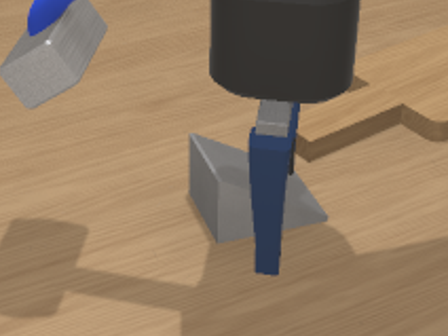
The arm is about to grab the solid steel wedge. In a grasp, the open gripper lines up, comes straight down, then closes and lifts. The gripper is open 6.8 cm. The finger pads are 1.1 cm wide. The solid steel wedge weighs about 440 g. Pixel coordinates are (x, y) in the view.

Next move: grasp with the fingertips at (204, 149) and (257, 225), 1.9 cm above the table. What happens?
It's held firmly, and lifts cleanly.
